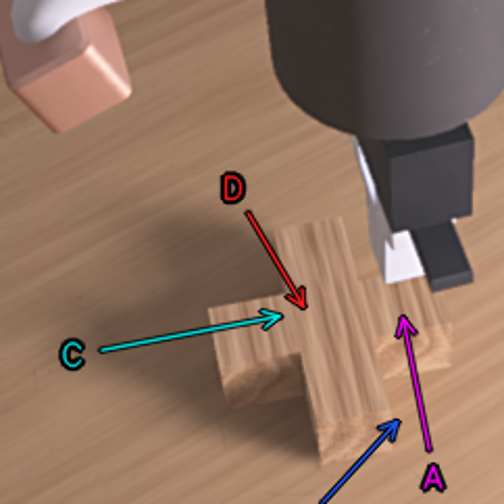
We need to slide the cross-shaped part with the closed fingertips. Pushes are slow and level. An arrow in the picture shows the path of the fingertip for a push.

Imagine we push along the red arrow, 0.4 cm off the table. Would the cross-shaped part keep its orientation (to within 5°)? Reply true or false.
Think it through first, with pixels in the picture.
The push goes from [247, 212] to [303, 306].
In the picture, it goes mostly down.
The center of mass is at [331, 337]. Projected to the push's height, it's at [333, 353].
The push's line passes through the center of mass.
Pushing down, through the center of mass, slides it with almost no turn.
Answer: true
